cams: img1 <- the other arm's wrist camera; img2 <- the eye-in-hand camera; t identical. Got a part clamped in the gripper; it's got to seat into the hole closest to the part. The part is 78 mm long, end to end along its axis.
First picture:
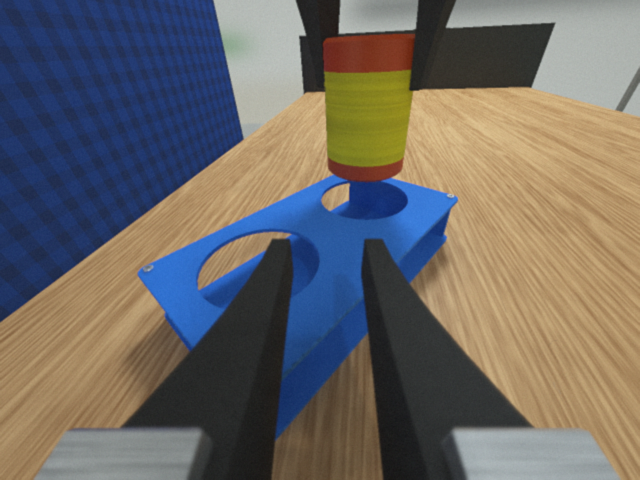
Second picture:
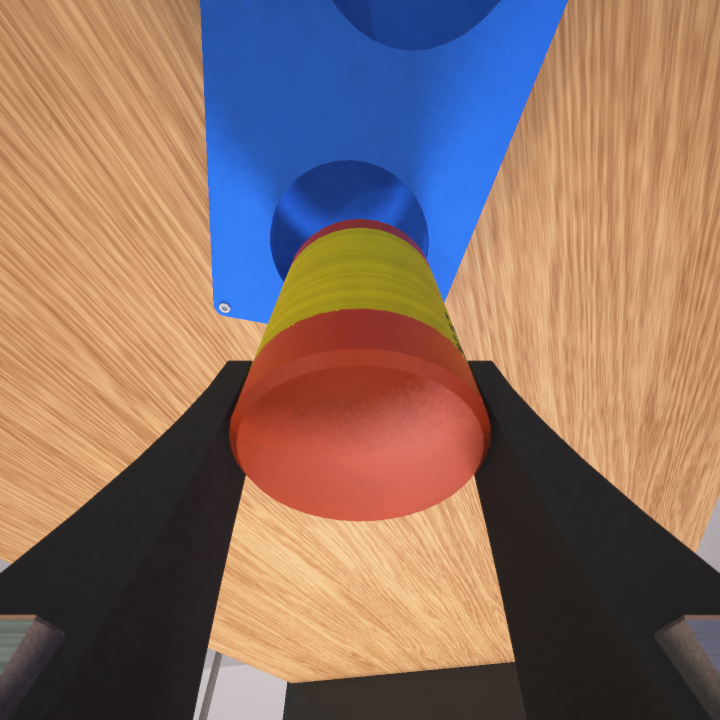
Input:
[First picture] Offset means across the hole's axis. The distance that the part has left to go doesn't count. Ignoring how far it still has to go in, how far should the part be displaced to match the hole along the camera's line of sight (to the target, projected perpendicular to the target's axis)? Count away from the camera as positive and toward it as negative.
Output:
-10.2 mm
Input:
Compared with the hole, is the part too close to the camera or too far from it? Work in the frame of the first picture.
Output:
Too far
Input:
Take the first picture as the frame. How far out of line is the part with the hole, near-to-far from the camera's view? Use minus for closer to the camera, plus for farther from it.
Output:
+10.2 mm
